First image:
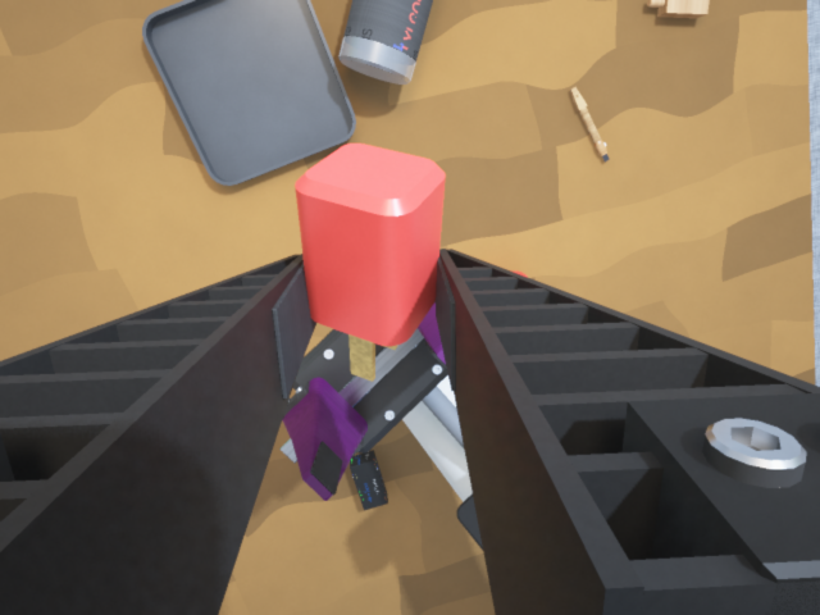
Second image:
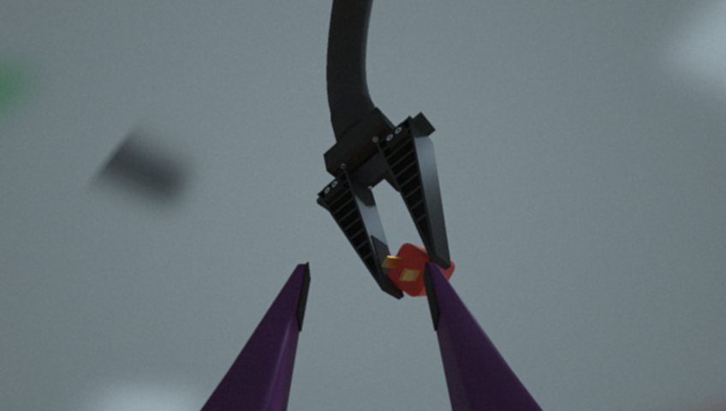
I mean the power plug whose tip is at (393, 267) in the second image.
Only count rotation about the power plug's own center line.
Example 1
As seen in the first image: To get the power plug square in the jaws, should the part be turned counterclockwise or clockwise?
counterclockwise

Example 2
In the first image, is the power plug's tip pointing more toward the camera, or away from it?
away

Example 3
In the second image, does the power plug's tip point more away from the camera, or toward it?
toward
